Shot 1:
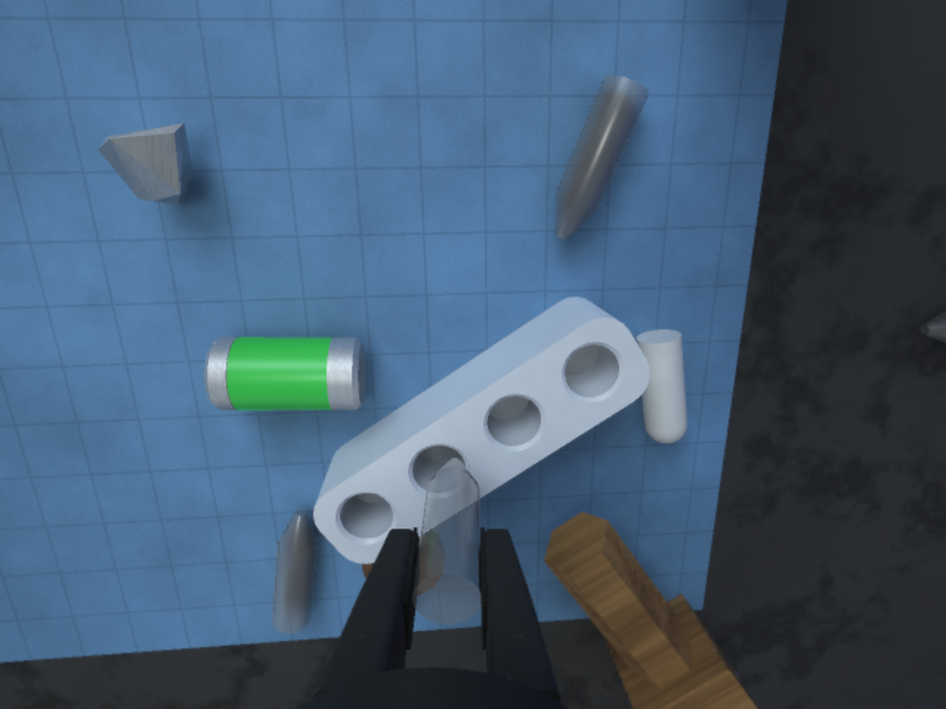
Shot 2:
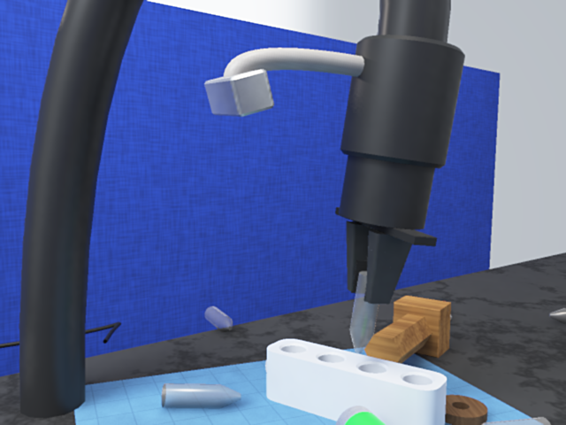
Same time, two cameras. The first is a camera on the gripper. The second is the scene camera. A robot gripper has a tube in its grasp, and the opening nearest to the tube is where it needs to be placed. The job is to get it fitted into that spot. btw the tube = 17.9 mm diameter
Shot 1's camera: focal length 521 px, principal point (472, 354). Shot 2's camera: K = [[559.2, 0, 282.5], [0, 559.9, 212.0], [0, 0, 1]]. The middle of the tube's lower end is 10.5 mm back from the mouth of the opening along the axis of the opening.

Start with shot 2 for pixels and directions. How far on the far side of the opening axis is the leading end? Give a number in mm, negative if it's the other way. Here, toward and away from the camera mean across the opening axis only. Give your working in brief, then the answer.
Shot 2: leading end at (358, 352), opening at (372, 367)
Shot 1: leading end at (454, 463), opening at (439, 471)
Let g be the gap along the axis, d the offset away from shot 2's camera, and s the offset to the right in shot 2
s ≈ -10.7 mm
In shot 2 it looks 9.7 mm out along the axis: 0.93 g + 0.36 d = 9.7
In shot 1 it looks 5.6 mm across the axis (right is positive): 0.85 d - 0.52 s = 5.6
Solving: g = 10.4 mm, d = 0.0 mm
So: 0.0
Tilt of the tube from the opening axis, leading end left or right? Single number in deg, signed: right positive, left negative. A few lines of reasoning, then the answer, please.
Leading end at (358, 352)
30 mm back along its center line: (364, 313)
If it were straight, that would be at (359, 313)
The difference has a component of 5.4 px right
At about 1.37 px/mm, that's 5.4 / 1.37 = 3.9 mm
Its back end leans asin(3.9 / 30) = 7° that way, so its leading end points left
So: -7
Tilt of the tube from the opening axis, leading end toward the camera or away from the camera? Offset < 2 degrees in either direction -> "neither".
neither
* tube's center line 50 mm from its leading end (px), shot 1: (448, 570)
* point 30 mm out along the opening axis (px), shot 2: (373, 327)
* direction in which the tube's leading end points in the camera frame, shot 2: [-0.15, 0.98, 0.13]
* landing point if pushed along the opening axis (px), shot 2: (357, 366)
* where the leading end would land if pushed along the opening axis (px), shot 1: (453, 449)
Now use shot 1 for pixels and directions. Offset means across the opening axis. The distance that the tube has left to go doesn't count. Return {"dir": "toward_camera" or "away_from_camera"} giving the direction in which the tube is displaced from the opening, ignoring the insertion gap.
{"dir": "toward_camera"}
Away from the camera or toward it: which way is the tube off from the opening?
toward
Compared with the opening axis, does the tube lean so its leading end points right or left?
right
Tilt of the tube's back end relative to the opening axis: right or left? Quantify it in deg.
left, 5 degrees
